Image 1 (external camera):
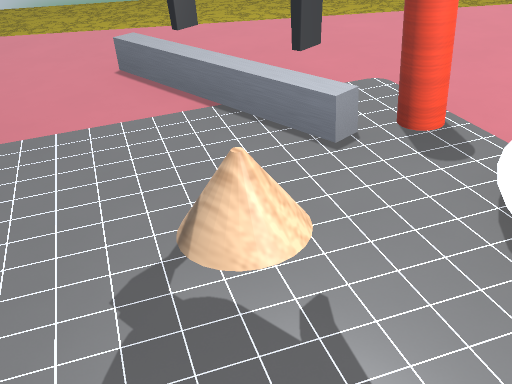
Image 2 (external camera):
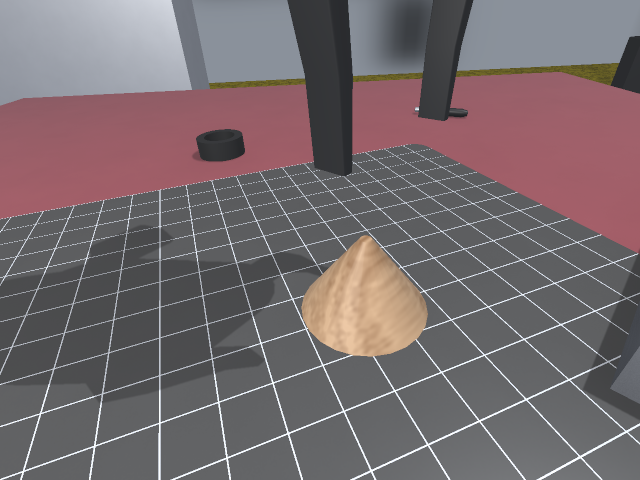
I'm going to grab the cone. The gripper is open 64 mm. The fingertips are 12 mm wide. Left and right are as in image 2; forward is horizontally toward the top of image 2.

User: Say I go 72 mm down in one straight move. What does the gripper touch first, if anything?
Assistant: Nothing
